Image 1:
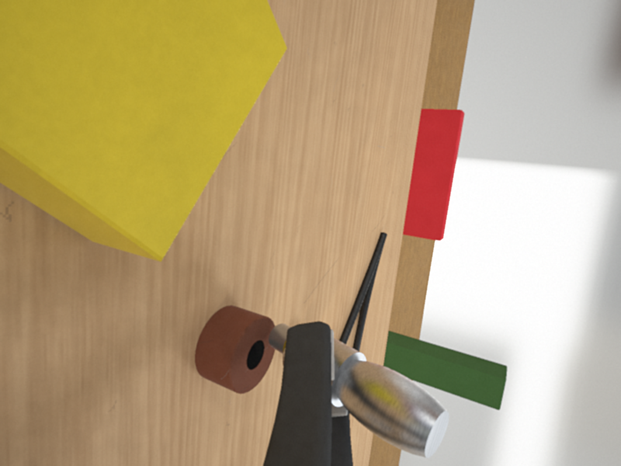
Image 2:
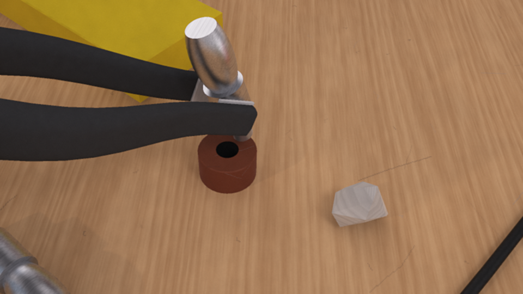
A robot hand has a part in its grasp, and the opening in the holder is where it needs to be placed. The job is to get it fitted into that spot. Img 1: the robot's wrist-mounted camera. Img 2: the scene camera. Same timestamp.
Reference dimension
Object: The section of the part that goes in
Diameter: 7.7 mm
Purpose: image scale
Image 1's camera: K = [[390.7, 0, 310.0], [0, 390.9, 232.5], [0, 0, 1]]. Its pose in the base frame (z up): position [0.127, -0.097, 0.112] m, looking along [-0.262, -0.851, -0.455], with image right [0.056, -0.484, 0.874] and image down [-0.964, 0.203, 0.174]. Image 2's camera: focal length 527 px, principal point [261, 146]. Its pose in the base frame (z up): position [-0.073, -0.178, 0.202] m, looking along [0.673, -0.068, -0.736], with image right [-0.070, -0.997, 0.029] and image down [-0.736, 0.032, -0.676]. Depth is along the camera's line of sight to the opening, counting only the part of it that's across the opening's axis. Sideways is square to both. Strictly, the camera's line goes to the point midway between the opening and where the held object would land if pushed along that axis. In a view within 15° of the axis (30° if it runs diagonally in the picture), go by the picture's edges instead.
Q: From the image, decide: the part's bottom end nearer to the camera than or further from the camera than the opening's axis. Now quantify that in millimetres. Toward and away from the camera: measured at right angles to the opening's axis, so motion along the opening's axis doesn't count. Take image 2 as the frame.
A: Further, 5 mm
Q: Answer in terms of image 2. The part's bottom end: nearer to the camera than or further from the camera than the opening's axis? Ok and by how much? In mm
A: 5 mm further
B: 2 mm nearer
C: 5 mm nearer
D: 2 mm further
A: A
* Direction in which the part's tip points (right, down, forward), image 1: [-0.71, -0.24, 0.66]
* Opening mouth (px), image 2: [227, 149]
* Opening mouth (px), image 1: [255, 354]
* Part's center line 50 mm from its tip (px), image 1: [432, 431]
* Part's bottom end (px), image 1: [278, 335]
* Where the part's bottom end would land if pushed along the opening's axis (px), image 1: [268, 331]
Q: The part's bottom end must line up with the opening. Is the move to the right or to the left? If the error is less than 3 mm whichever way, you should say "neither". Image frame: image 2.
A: Left
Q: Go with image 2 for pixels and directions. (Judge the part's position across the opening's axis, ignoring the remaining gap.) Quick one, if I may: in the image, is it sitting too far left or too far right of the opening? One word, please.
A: right
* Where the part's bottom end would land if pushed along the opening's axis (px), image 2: [243, 140]
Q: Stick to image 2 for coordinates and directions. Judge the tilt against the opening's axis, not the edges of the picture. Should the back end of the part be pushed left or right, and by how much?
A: Right, 15°
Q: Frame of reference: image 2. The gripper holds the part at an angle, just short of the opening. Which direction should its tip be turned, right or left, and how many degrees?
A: Left, 15 degrees
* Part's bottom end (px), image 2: [243, 134]
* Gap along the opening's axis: 3 mm
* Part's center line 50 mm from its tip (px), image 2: [201, 30]
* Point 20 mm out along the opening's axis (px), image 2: [226, 111]
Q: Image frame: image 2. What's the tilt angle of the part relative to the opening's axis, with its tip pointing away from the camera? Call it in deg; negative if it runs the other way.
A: 1
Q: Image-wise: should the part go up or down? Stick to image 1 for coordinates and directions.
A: Down
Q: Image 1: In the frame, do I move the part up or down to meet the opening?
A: down
